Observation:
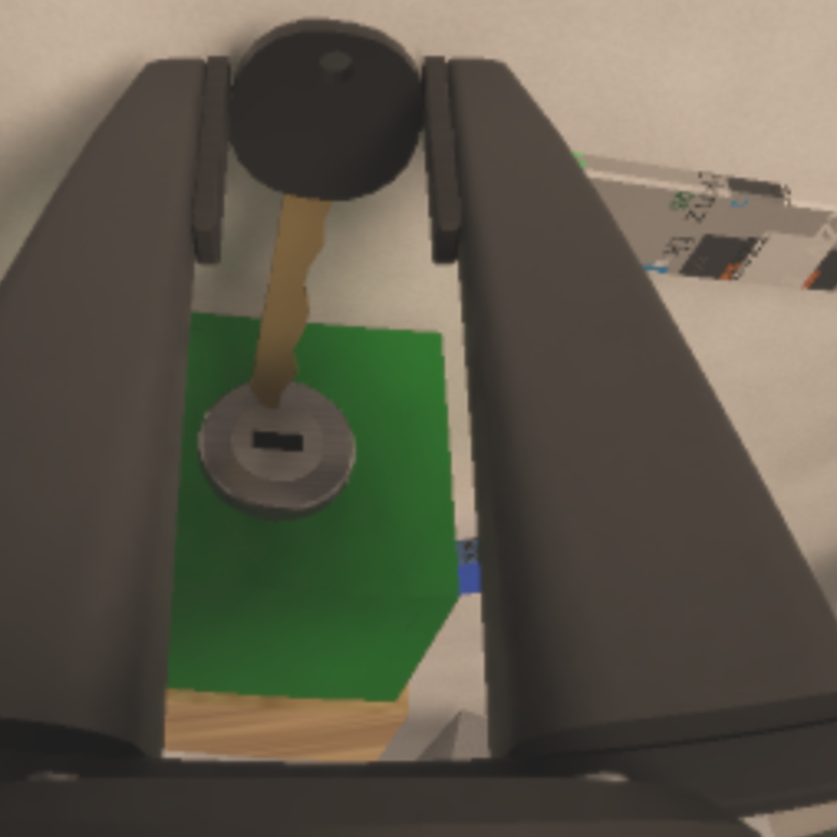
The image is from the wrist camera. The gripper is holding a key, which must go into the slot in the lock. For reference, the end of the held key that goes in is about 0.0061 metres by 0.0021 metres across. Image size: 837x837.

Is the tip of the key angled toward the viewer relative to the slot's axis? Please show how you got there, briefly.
If it were straight, the key would be seen about 32° from end-on
It's seen about 47° from end-on
Its rear end leans 47 - 32 = 15° away from the viewer, so its tip points toward the viewer
Final answer: yes
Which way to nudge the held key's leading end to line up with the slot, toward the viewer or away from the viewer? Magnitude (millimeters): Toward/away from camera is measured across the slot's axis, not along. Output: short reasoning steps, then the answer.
Tip at (271,402), slot at (277,441)
Gap along the axis ≈ 0.4 mm
Pushed straight in, it lands at (270,404)
Its miss has a component of 35.2 px away from the viewer
Scale that way ≈ 6.42 px/mm
Offset = 35.2 / 6.42 = 5.5 mm
Final answer: toward, 5.5 mm
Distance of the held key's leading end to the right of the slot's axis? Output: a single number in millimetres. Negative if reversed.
-1.9
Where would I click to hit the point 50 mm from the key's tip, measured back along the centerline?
(334,69)
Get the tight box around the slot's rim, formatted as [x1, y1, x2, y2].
[251, 430, 303, 452]
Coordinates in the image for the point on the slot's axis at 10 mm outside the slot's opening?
(286,401)
